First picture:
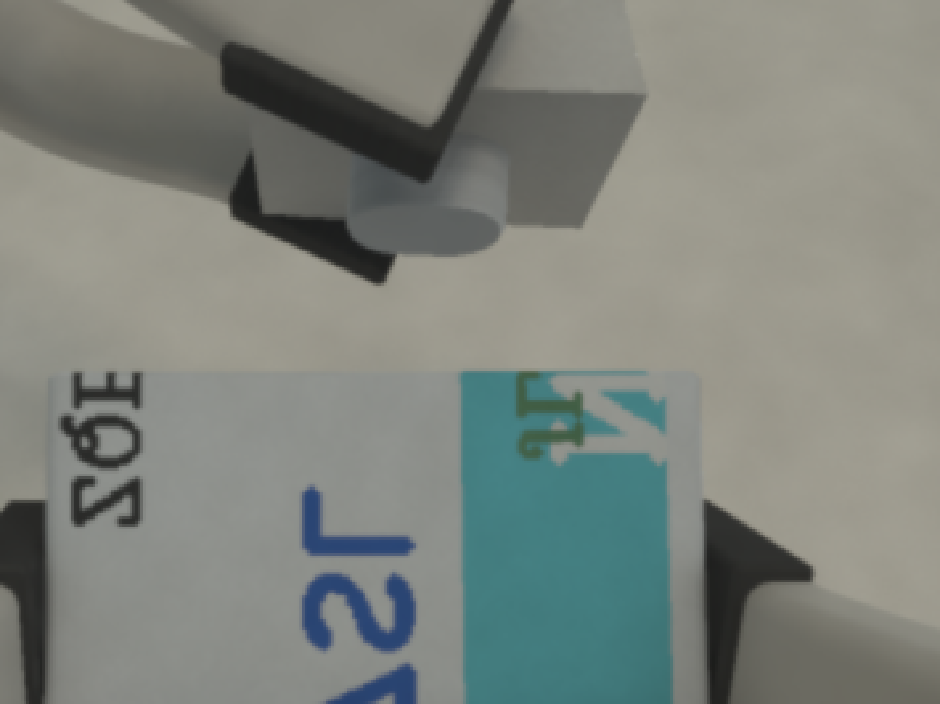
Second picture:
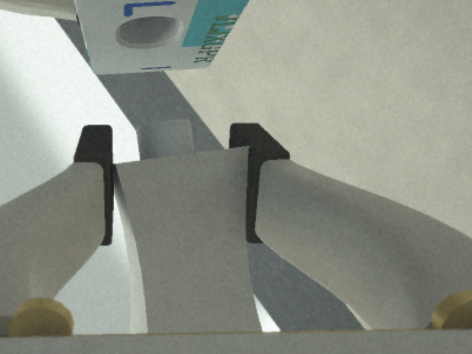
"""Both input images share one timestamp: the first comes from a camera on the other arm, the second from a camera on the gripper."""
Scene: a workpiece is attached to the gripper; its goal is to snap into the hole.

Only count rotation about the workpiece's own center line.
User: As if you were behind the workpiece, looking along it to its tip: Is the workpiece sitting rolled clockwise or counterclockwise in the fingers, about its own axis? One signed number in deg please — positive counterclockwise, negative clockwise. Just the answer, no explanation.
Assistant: -6
